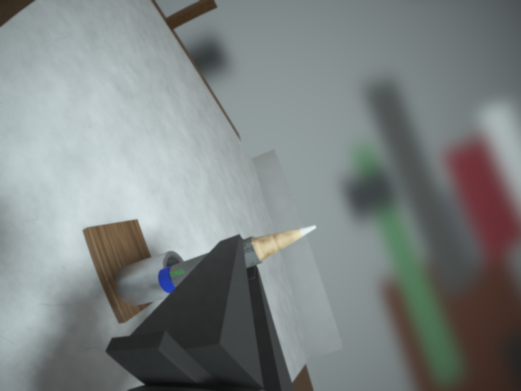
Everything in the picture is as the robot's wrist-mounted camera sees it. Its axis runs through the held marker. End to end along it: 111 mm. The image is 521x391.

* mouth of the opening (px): (177, 272)
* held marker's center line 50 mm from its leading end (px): (226, 260)
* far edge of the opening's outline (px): (185, 270)
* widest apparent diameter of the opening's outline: 33 px
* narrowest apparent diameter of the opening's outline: 17 px
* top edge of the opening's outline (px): (172, 256)
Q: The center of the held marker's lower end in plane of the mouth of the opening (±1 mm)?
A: yes
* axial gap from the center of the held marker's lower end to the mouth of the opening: 0.5 mm
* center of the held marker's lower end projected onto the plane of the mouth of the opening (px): (164, 281)
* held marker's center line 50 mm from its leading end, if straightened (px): (226, 262)
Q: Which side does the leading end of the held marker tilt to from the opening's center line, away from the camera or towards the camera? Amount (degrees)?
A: towards, 2°
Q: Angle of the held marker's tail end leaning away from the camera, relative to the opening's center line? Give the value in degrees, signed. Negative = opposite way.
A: 2
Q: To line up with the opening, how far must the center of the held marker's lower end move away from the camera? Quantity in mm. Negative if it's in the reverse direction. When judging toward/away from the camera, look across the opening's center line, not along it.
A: 21.5
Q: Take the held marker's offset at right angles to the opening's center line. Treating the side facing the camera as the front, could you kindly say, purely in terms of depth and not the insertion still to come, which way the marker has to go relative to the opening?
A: Toward the back
